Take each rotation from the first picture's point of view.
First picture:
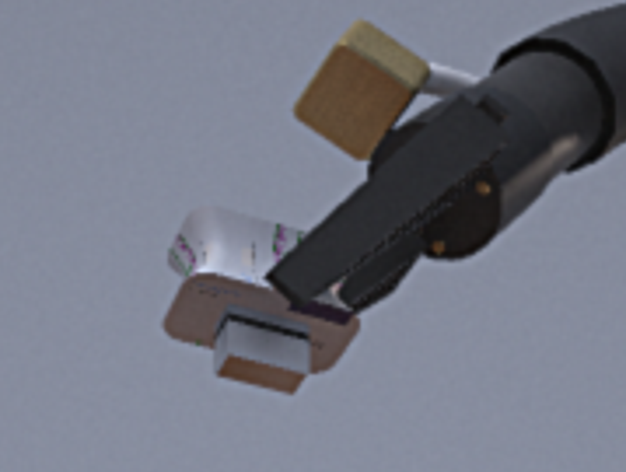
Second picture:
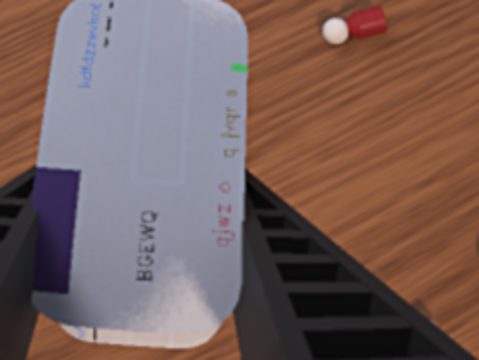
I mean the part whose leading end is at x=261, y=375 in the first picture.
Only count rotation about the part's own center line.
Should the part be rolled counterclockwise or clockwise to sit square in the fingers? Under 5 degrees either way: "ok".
ok
